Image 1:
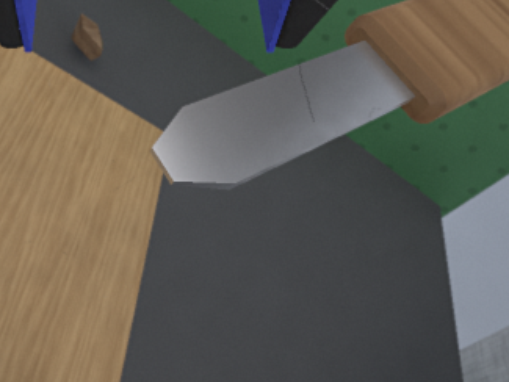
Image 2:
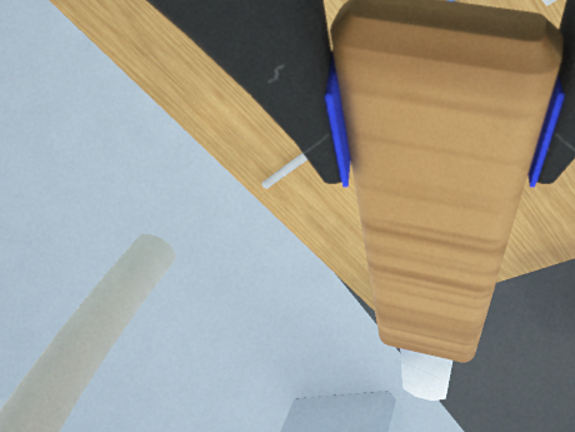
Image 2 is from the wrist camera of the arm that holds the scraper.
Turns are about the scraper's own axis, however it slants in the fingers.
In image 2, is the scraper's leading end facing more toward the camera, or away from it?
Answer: Away

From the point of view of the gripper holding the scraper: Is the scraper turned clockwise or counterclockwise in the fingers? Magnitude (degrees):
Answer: Clockwise, 13°

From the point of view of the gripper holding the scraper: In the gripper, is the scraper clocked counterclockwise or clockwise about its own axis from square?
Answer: Clockwise

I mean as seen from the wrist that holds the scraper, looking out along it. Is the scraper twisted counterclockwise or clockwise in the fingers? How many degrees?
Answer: Clockwise, 13°

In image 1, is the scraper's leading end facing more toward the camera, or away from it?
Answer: Toward

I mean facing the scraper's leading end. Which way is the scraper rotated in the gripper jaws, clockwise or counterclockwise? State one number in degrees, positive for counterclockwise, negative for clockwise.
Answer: 13
